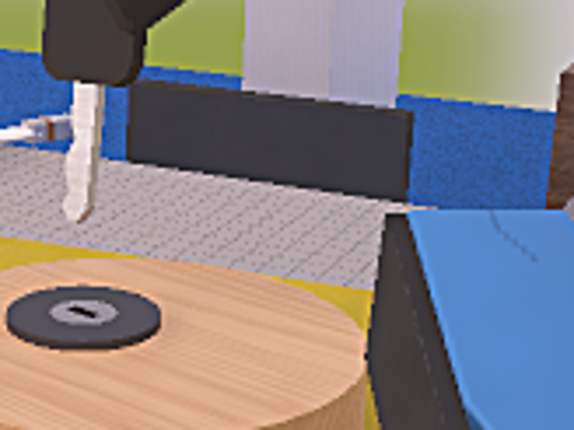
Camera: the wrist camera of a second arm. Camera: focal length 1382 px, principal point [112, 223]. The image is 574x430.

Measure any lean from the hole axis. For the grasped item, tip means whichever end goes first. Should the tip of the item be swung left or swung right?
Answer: It should be swung right.
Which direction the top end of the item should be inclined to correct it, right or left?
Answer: It should be inclined to the left.
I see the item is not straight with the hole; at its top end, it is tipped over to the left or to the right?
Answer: It is tipped to the right.
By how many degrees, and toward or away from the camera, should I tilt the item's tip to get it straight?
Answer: 10 degrees, away from the camera.
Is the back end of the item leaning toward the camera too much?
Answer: No
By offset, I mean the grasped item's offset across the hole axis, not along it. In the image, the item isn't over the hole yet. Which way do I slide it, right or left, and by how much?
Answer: Right, 1.5 mm
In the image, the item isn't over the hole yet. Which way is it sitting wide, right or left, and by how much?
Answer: Left, 1.5 mm
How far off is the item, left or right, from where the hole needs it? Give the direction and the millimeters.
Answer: 1.5 mm left
